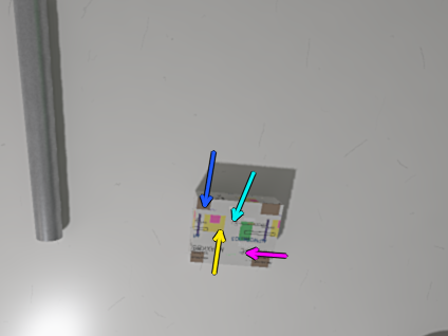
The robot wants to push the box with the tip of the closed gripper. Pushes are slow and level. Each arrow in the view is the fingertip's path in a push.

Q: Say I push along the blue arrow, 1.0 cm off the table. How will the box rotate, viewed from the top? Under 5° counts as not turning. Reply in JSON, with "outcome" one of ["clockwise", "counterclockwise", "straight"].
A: {"outcome": "counterclockwise"}
